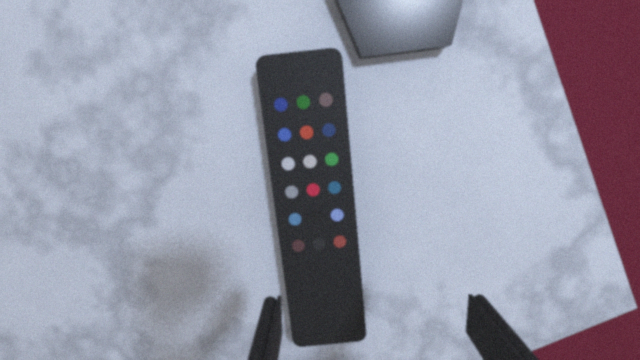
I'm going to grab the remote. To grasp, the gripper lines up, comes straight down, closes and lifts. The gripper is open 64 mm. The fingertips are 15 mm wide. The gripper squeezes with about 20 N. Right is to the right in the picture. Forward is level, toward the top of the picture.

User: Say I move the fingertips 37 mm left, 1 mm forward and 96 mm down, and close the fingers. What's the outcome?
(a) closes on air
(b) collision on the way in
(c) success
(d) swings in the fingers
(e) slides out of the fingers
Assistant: b

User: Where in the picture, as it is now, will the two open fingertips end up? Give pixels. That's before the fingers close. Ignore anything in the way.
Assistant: (236, 223) and (343, 222)

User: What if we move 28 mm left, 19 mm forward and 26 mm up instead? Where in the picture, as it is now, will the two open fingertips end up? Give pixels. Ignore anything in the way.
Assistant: (166, 306) and (406, 304)

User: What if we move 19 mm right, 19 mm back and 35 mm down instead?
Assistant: (333, 309) and (474, 307)

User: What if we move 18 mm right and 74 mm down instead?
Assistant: (327, 237) and (445, 236)

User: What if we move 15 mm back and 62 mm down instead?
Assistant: (294, 273) and (417, 272)

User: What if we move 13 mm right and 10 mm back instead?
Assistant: (318, 341) and (499, 339)

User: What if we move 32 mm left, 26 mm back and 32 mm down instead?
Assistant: (219, 326) and (363, 324)

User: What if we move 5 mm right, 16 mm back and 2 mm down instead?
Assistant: (298, 350) and (475, 348)
